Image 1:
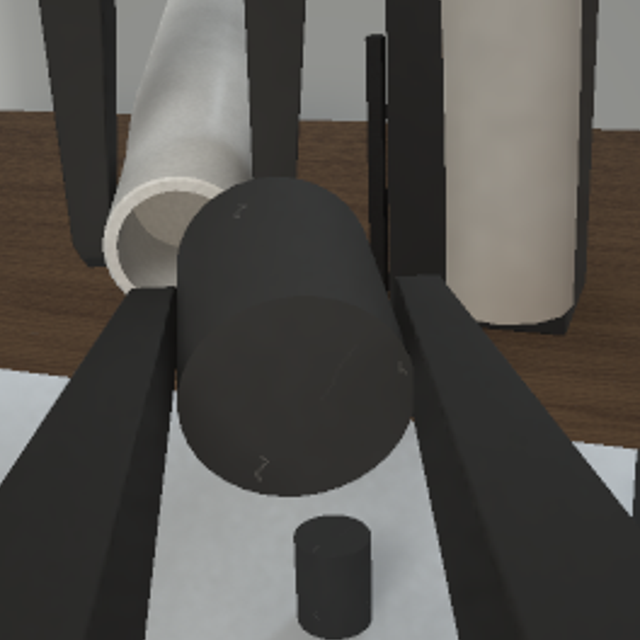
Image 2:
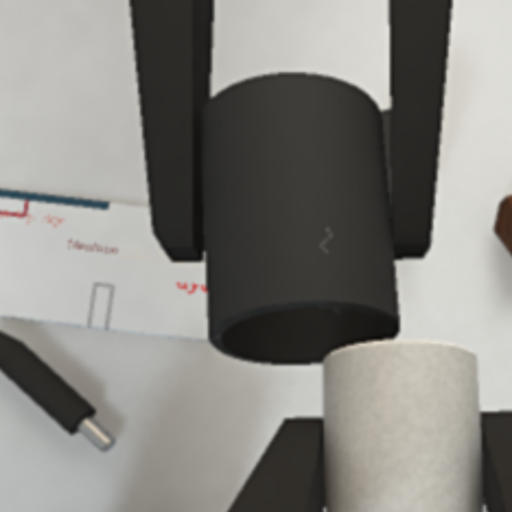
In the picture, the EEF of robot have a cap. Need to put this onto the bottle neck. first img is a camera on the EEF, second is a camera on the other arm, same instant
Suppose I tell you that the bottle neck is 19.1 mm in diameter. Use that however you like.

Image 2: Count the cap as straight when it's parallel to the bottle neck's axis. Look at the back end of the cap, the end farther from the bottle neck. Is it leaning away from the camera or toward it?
Away
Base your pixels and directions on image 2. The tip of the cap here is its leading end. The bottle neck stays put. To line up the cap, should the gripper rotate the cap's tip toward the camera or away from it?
Rotate the tip 3° away from the camera.
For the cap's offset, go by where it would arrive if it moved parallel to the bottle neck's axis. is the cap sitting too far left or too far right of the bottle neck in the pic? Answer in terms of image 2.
too far left
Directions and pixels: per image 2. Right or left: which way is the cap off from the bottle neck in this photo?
It's off to the left.
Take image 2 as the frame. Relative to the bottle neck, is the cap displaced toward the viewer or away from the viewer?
Away from the viewer
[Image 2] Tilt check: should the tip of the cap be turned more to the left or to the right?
left
